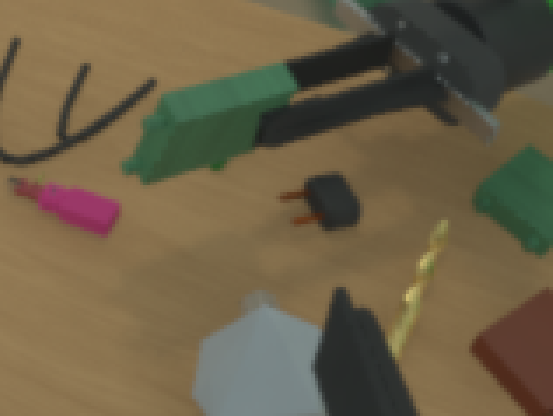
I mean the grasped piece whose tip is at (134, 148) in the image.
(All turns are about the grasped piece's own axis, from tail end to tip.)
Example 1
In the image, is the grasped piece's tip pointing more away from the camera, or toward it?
Toward
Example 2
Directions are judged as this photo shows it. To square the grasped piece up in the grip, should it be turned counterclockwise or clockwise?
Counterclockwise
